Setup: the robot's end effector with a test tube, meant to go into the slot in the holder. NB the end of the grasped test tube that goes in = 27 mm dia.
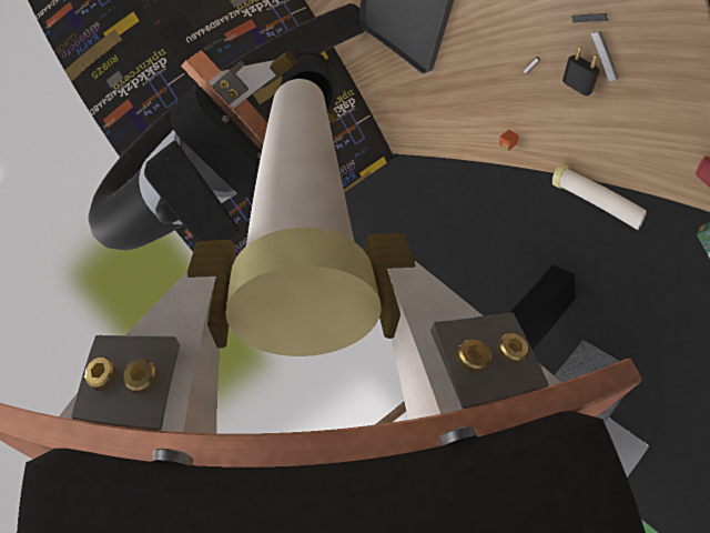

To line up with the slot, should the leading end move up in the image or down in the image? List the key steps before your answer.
Leading end at [298, 102], slot at [308, 94]
Gap along the axis ≈ 10.4 mm
Pushed straight in, it lands at [298, 97]
Its miss has a component of 2.2 px down in the image
Scale that way ≈ 1.68 px/mm
Offset = 2.2 / 1.68 = 1.3 mm
So: up

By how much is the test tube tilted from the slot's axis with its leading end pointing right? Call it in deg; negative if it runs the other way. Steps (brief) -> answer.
Leading end at [298, 102]
50 mm back along its center line: [298, 141]
If it were straight, that would be at [298, 134]
The difference has a component of 0.8 px left
At about 2.52 px/mm, that's 0.8 / 2.52 = 0.3 mm
Its tail end leans asin(0.3 / 50) = 0° that way
So: 0

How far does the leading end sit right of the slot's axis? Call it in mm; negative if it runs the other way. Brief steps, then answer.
Leading end at [298, 102], slot at [308, 94]
Gap along the axis ≈ 10.4 mm
Pushed straight in, it lands at [298, 97]
Its miss has a component of 9.4 px left
Scale that way ≈ 1.81 px/mm
Offset = 9.4 / 1.81 = 5.2 mm
So: -5.2

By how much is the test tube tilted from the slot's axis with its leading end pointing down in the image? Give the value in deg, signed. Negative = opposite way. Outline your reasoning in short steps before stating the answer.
Leading end at [298, 102]
50 mm back along its center line: [298, 141]
If it were straight, that would be at [298, 134]
The difference has a component of 6.3 px down in the image
At about 2.3 px/mm, that's 6.3 / 2.3 = 2.7 mm
Its tail end leans asin(2.7 / 50) = 3° that way, so its leading end points up in the image
So: -3

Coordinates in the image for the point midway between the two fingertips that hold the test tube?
[300, 248]

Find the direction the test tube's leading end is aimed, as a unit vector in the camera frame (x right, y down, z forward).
[-0.14, -0.73, 0.67]

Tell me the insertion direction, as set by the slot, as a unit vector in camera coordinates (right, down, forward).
[-0.15, -0.69, 0.71]

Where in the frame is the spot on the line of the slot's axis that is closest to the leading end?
[308, 99]

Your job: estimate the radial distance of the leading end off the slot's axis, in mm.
5.4
